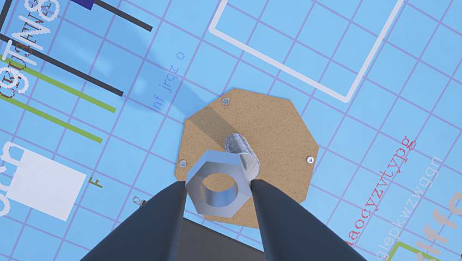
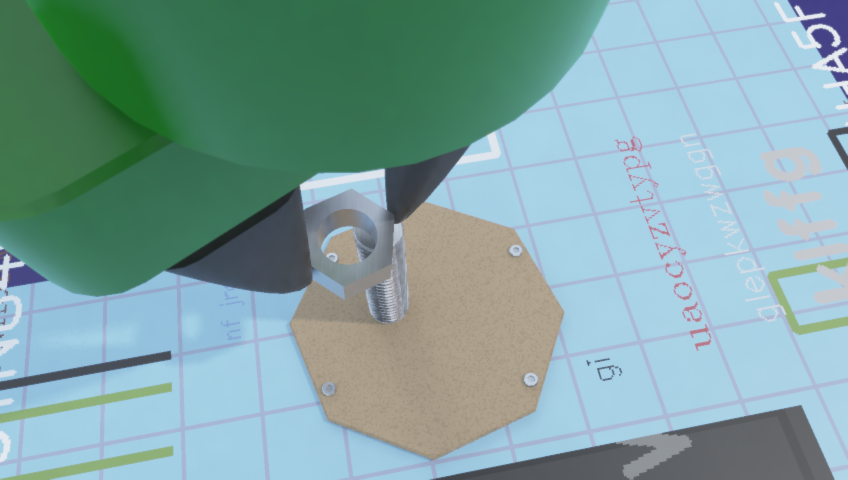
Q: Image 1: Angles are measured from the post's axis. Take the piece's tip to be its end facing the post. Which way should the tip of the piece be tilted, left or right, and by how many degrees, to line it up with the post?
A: Left, 2 degrees
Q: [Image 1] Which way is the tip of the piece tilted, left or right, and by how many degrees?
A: Right, 2 degrees
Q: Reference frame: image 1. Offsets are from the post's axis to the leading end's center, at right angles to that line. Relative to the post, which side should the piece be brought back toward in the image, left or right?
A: Right
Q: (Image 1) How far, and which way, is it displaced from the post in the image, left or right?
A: 13 mm left
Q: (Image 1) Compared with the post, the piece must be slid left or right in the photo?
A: Right
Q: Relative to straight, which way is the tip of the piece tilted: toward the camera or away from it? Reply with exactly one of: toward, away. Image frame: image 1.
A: toward
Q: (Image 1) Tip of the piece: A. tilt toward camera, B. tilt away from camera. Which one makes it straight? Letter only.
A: B
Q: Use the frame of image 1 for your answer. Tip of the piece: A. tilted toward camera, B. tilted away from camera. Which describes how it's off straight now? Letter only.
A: A
